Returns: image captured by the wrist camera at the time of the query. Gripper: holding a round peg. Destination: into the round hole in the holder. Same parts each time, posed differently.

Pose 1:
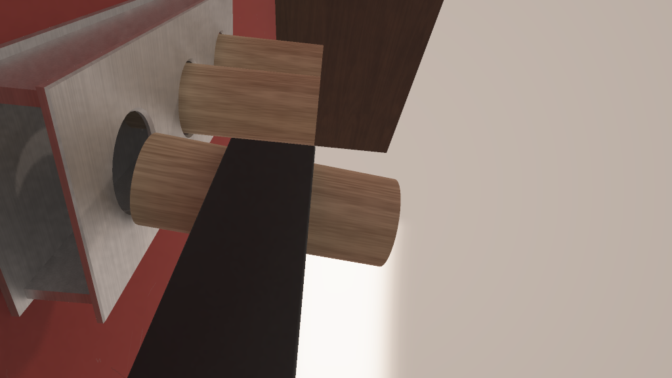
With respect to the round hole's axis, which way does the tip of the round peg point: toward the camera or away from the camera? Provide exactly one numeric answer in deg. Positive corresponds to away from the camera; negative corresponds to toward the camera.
-3.4
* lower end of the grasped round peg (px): (148, 178)
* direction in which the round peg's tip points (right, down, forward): [-0.98, -0.19, -0.10]

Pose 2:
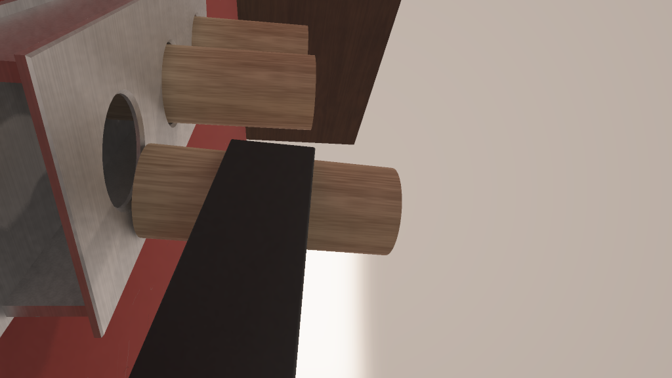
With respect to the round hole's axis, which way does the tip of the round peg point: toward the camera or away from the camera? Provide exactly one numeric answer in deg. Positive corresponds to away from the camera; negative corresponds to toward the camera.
-1.0
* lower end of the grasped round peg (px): (147, 190)
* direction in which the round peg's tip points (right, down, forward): [-0.99, -0.09, -0.14]

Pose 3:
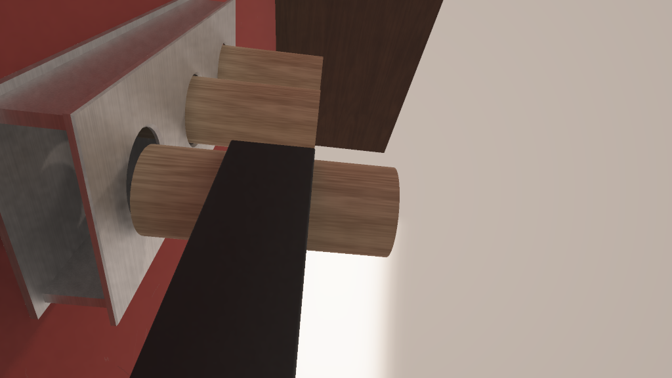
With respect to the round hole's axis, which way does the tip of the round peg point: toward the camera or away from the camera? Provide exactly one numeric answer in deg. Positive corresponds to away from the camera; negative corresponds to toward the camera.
+0.4
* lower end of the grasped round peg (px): (149, 189)
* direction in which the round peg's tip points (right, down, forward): [-0.99, -0.09, -0.04]

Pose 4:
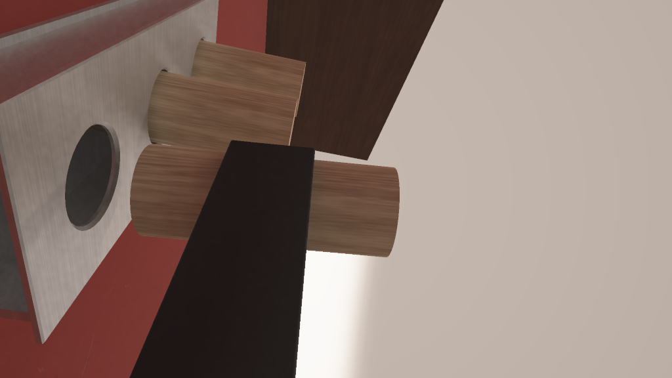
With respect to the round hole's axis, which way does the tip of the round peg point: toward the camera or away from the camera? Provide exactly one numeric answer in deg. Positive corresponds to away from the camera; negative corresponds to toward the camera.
+3.1
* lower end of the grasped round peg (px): (149, 189)
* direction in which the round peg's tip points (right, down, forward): [-0.99, -0.09, -0.04]
